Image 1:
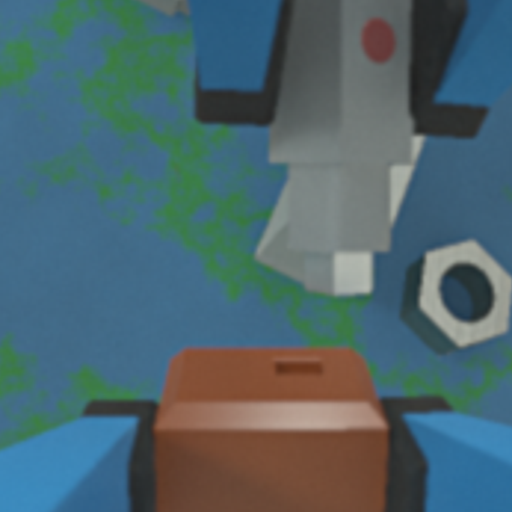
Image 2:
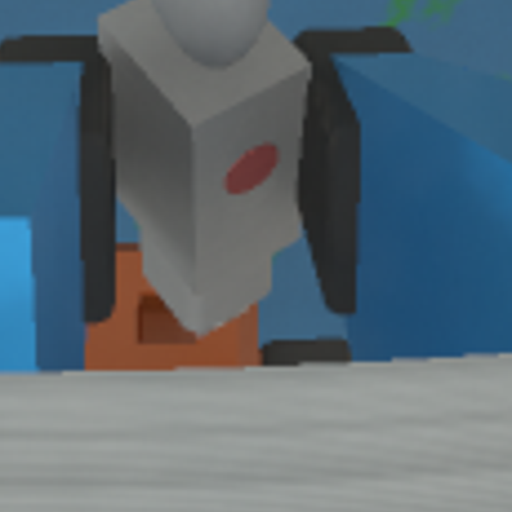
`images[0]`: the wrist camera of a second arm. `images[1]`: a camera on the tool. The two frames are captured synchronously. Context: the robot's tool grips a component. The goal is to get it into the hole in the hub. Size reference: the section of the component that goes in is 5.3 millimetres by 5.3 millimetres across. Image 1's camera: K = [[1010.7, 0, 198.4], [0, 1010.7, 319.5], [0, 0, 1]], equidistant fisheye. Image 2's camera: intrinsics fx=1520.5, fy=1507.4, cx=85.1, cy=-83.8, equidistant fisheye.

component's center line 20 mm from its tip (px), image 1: [340, 114]

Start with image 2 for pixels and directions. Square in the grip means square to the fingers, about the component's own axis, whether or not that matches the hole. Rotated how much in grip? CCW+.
+30.9°

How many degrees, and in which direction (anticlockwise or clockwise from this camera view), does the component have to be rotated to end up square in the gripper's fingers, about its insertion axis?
30.9°, clockwise
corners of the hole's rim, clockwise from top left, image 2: [139, 291], [195, 291], [195, 342], [137, 343]
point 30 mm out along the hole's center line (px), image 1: [300, 113]
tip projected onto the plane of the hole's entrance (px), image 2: [209, 348]
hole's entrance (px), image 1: [298, 366]

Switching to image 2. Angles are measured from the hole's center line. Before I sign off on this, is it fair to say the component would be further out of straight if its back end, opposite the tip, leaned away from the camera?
Yes

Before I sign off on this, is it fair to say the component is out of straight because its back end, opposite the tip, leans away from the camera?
Yes

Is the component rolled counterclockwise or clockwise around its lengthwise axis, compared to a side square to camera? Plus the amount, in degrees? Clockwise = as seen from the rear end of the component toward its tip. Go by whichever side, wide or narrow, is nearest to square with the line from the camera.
32.9° counterclockwise

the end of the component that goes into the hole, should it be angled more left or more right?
right

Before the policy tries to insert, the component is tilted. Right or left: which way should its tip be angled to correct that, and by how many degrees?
Right, 1.6 degrees
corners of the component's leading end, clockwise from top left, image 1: [304, 290], [340, 287], [370, 292], [334, 295]
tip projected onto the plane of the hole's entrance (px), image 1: [335, 376]

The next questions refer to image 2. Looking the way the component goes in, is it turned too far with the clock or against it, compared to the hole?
Against it

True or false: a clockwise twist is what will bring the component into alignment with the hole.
True
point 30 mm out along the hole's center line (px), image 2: [149, 167]
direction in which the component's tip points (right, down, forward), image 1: [-0.01, 0.99, 0.15]

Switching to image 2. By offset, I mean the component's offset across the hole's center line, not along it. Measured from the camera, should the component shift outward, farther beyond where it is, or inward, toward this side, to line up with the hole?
Outward
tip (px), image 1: [337, 291]
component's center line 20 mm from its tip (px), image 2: [205, 176]
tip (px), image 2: [206, 306]

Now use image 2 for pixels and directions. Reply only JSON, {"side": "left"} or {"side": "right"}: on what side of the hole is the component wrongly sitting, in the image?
{"side": "right"}
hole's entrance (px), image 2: [167, 317]
